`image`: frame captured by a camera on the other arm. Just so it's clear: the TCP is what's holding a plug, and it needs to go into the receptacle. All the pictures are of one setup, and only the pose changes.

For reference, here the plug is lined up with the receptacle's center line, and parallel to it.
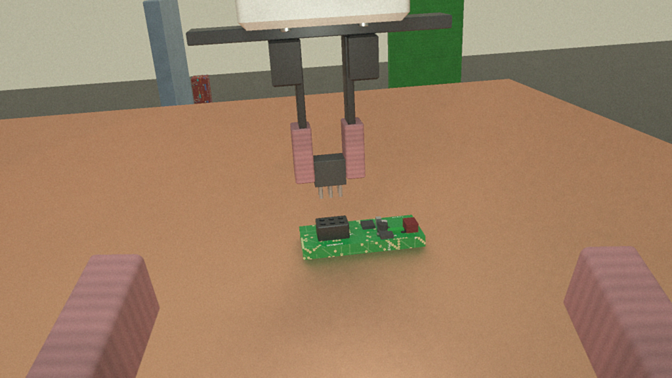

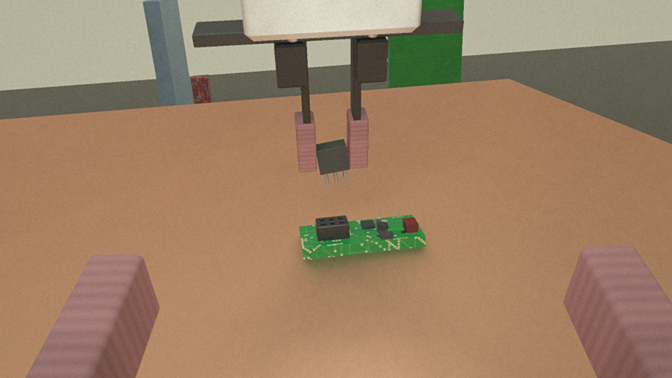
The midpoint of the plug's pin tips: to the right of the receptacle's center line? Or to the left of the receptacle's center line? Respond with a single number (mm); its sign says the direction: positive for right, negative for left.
3.7
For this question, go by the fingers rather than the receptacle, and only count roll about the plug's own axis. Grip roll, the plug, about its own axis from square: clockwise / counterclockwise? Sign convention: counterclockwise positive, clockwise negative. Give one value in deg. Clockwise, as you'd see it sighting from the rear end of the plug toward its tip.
0
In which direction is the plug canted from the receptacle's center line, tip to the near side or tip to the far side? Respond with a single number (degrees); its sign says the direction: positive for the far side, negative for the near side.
3
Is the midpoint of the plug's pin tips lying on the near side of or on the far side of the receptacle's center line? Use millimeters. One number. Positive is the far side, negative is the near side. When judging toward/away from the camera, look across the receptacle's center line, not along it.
12.9
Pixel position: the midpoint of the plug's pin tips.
[336, 180]
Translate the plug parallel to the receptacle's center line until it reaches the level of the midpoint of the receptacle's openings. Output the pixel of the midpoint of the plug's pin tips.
[338, 210]

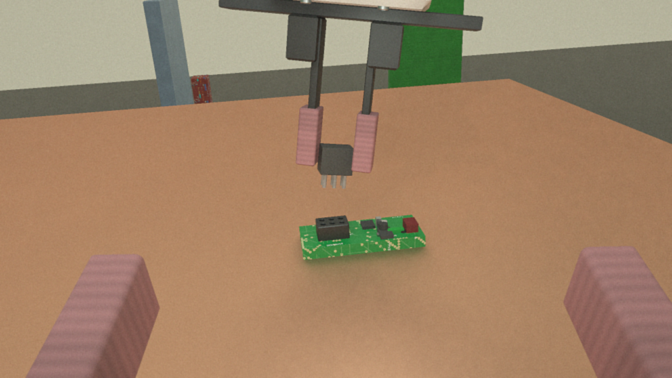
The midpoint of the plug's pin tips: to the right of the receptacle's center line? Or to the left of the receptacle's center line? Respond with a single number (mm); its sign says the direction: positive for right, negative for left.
1.7
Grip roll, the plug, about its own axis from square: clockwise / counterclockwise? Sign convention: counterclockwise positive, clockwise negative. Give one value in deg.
19
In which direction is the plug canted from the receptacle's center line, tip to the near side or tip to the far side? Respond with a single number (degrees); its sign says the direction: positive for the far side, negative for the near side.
-6
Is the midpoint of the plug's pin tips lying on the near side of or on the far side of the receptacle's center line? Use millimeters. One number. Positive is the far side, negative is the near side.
-5.6
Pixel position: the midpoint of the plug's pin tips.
[333, 186]
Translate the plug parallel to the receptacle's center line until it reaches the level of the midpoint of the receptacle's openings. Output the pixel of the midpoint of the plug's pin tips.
[335, 225]

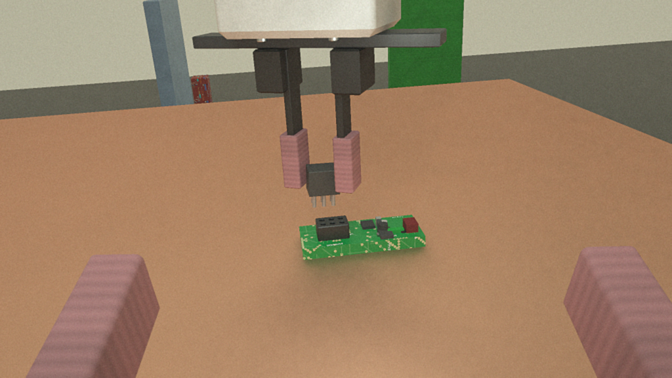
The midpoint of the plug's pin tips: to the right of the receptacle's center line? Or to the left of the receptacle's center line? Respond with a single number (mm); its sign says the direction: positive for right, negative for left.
-4.1
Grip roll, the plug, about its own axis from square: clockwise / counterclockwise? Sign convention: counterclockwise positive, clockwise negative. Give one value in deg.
30
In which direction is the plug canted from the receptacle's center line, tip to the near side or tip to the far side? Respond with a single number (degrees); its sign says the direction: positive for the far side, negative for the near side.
3
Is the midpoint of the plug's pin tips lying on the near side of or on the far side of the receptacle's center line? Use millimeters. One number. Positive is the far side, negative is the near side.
-0.5
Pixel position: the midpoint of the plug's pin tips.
[323, 203]
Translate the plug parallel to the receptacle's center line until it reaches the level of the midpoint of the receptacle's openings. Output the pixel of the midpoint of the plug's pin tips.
[324, 222]
